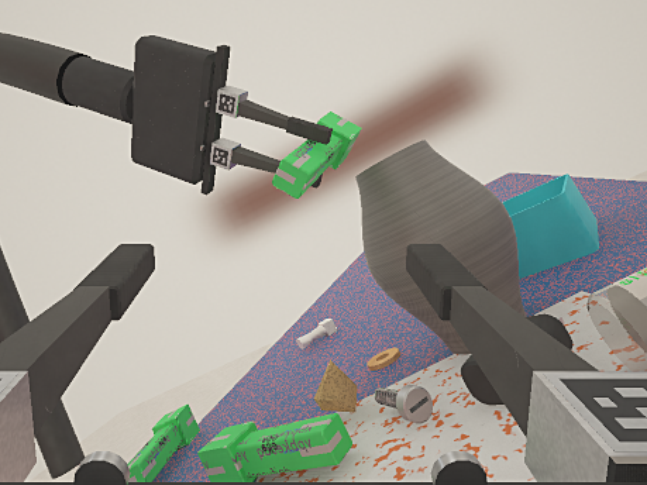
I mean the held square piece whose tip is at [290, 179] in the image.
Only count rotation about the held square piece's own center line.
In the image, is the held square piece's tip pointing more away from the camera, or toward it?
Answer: toward
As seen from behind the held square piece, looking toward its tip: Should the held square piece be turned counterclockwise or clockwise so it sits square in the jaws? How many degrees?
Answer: clockwise, 13°
